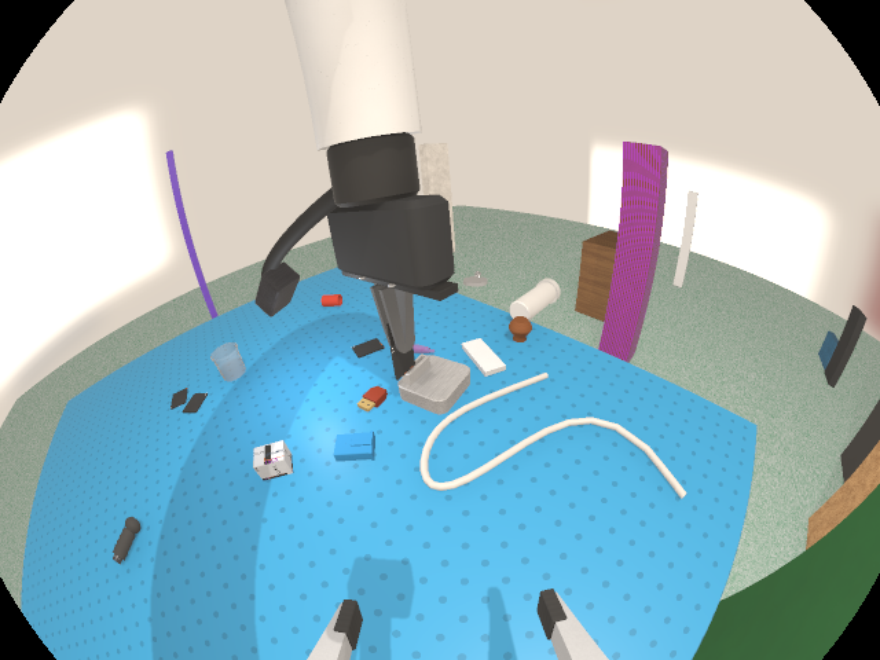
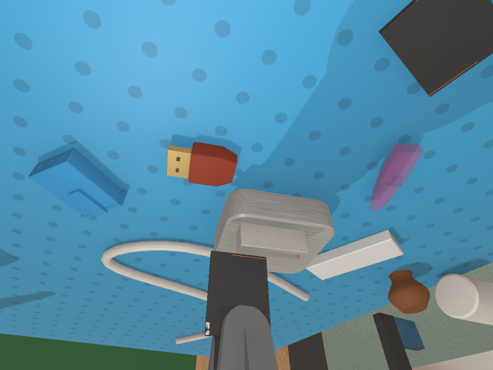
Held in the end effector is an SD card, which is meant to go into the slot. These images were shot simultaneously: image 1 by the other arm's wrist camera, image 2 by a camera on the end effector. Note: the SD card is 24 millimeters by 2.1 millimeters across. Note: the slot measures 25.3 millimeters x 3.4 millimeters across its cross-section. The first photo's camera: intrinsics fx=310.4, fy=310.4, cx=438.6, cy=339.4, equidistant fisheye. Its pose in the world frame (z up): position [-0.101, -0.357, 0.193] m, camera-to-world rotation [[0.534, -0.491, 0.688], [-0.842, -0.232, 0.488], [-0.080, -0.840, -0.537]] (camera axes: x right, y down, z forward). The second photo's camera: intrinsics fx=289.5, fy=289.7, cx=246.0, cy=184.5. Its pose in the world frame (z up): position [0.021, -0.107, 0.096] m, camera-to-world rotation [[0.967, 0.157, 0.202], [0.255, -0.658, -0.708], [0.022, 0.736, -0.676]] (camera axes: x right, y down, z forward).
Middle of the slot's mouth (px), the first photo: (415, 363)
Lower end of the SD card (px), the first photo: (405, 372)
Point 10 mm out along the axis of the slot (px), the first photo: (414, 354)
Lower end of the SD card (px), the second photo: (238, 254)
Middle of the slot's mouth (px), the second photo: (272, 253)
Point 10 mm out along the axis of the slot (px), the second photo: (274, 275)
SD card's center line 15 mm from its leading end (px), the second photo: (238, 289)
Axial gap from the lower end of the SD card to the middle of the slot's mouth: 2 mm
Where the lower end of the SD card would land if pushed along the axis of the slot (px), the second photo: (238, 251)
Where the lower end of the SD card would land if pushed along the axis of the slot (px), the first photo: (406, 373)
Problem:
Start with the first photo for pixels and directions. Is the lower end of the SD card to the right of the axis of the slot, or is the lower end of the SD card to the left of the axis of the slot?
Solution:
Left
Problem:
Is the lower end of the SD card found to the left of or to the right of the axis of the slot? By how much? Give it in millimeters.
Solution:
9 mm left
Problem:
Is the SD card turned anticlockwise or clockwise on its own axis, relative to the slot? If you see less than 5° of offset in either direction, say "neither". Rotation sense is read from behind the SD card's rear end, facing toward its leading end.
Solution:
neither
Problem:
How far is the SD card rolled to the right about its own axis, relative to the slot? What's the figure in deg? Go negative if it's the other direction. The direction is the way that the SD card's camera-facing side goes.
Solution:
-1
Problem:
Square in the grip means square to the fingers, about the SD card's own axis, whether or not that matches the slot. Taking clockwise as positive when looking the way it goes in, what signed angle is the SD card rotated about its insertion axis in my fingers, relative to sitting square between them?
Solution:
-9°
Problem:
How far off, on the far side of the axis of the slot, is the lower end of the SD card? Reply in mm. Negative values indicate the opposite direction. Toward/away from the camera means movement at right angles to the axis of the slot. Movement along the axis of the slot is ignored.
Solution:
-12
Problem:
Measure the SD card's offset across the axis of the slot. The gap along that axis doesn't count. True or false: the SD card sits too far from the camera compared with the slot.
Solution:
False
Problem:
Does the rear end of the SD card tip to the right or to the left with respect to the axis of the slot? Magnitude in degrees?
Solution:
1° right
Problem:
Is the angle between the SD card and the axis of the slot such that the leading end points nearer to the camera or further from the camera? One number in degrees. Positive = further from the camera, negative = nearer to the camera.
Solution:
+1
